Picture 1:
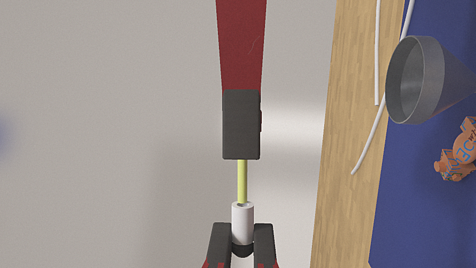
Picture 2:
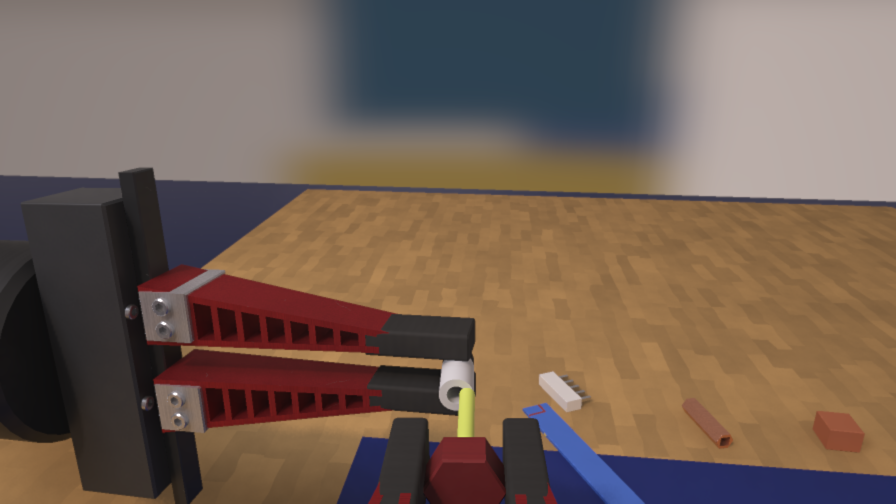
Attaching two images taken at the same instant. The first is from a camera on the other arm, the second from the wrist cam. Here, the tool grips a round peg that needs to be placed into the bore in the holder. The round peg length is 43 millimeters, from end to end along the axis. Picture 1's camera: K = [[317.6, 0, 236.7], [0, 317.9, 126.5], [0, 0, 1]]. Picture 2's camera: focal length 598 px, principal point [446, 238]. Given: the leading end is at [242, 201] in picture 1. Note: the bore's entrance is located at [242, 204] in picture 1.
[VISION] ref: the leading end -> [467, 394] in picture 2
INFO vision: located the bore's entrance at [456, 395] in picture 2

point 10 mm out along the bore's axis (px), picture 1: [242, 183]
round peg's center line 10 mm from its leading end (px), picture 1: [242, 180]
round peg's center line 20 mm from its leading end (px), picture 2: [466, 434]
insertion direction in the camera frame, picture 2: [0.05, -0.27, 0.96]
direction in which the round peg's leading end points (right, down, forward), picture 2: [0.05, -0.27, 0.96]
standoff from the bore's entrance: 0.2 mm
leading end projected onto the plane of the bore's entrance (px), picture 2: [467, 394]
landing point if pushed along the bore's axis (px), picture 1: [242, 202]
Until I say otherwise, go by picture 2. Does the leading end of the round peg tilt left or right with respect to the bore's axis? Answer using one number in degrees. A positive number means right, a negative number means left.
0
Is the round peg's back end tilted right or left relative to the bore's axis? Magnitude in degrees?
0°
